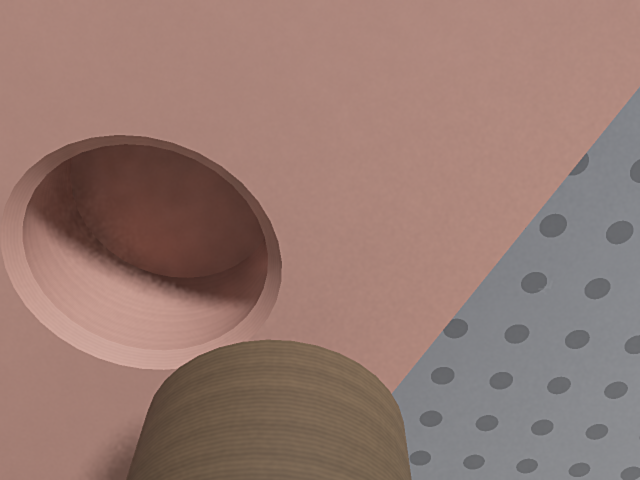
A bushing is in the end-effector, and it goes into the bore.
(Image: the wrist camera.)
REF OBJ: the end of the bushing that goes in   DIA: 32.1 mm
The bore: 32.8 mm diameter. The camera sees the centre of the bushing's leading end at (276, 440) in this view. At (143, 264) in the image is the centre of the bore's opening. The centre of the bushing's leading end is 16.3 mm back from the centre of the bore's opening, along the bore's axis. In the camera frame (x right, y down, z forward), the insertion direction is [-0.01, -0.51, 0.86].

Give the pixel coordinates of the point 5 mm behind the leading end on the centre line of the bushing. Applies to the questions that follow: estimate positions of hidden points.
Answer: (273, 473)
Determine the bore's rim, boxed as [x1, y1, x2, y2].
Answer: [17, 151, 266, 358]
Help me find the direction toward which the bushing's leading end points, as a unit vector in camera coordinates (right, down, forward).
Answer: [-0.01, -0.51, 0.86]
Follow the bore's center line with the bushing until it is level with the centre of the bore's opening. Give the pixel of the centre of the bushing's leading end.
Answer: (283, 353)
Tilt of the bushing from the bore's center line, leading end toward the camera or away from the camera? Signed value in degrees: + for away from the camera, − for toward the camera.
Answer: 0
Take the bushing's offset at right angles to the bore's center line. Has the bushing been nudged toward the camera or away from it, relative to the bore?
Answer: Away from it
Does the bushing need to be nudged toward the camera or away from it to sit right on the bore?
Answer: Toward it
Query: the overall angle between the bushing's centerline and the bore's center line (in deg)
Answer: 0
